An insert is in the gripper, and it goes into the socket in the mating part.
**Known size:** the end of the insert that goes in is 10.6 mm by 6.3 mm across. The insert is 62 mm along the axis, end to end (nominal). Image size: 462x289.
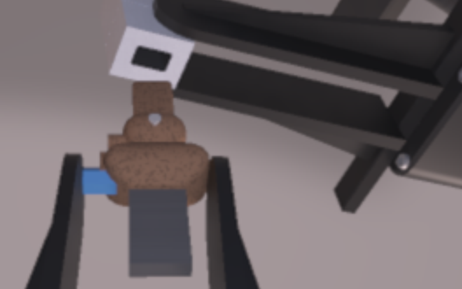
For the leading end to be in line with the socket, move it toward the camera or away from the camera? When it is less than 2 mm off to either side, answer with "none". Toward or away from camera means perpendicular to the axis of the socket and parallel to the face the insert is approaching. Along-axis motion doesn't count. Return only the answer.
toward
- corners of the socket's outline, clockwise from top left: [137, 44], [173, 53], [165, 72], [129, 64]

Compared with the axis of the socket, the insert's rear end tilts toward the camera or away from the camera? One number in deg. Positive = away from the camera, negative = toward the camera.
+0.1

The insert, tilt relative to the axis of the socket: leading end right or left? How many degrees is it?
6.1° right

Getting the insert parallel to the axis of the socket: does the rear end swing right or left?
right

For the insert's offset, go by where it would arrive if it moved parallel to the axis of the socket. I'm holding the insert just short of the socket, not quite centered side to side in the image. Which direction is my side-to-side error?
Leftward.

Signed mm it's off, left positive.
2 mm
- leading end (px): [152, 89]
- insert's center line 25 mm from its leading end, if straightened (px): [165, 148]

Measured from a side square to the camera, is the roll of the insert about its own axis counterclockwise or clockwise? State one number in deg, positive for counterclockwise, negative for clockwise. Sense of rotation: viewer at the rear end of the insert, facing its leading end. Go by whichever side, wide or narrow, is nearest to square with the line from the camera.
-3.6
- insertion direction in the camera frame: [-0.10, -0.69, 0.72]
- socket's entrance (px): [151, 58]
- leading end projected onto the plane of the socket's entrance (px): [147, 69]
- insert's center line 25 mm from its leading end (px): [154, 151]
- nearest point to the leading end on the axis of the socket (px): [156, 78]

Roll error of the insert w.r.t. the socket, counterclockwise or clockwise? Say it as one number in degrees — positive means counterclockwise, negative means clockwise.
+19.0

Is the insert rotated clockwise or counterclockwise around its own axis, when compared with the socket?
counterclockwise
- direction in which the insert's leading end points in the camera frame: [0.00, -0.71, 0.71]
